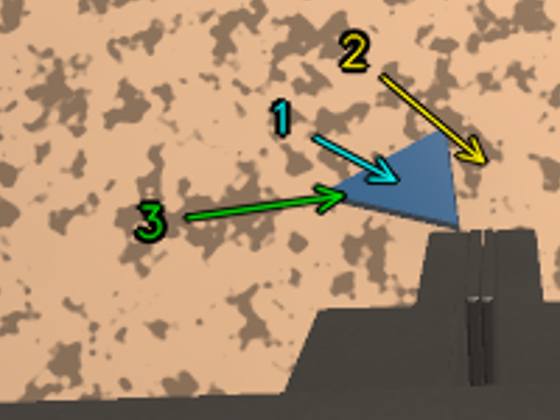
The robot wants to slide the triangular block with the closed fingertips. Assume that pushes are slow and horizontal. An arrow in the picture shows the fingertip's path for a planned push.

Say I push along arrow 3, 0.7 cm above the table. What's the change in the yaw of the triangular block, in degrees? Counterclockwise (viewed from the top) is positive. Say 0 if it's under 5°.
0
